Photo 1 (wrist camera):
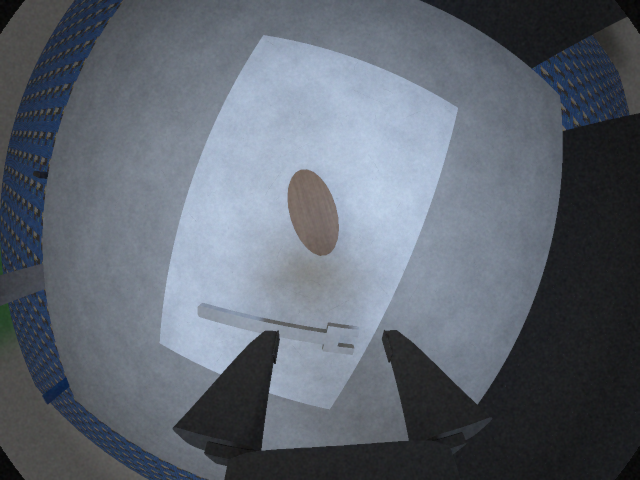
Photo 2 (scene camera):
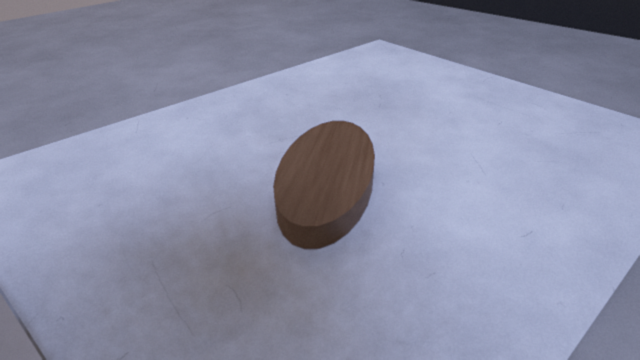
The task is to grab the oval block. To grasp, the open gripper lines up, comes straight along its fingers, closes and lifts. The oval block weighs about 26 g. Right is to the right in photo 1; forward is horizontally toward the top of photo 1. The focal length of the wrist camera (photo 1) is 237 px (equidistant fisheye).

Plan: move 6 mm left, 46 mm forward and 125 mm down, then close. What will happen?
It's held firmly, and lifts cleanly.

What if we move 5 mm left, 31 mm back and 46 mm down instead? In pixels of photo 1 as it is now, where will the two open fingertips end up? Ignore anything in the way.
(283, 340) and (357, 340)

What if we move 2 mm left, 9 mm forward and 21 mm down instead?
(279, 305) and (371, 305)

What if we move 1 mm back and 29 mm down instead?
(285, 313) and (371, 314)

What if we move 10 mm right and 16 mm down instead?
(299, 322) and (390, 320)
